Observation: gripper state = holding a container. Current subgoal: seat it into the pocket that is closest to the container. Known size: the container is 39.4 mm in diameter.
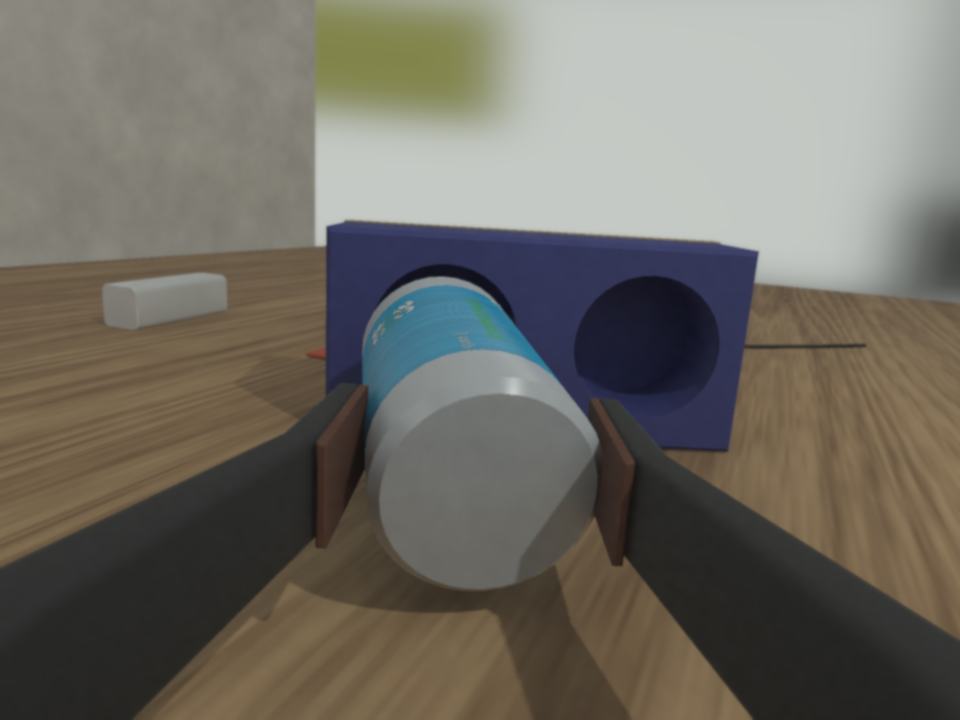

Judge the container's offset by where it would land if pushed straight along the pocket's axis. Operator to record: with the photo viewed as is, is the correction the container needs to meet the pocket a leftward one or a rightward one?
Rightward
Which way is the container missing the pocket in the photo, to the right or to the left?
It's missing it to the left.
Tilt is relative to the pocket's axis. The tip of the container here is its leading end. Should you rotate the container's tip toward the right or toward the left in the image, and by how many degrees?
Toward the right, 9°
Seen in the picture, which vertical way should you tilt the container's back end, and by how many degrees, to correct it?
Up, 6°
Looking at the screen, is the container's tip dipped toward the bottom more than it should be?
No
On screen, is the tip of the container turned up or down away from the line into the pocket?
up
